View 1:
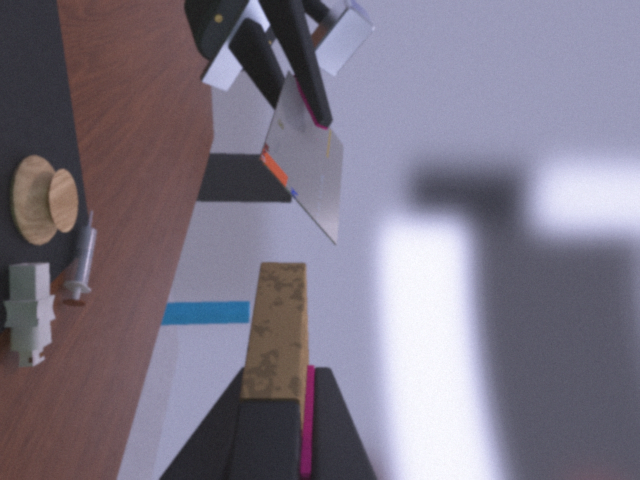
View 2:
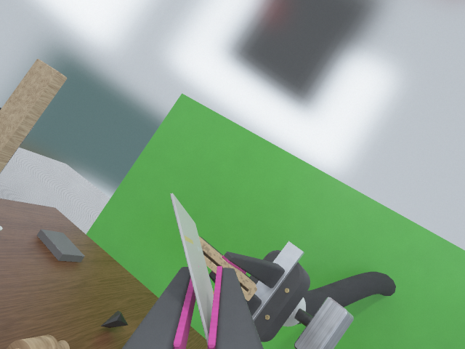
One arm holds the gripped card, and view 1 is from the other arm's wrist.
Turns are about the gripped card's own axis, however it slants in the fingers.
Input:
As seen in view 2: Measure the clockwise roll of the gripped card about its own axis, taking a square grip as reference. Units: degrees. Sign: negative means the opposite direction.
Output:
-18
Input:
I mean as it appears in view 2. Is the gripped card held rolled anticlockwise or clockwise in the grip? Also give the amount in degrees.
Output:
anticlockwise, 18°
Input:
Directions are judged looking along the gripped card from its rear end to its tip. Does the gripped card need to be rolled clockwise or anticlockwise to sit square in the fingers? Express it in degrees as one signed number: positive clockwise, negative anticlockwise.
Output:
+18
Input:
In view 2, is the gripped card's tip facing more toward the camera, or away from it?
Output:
away
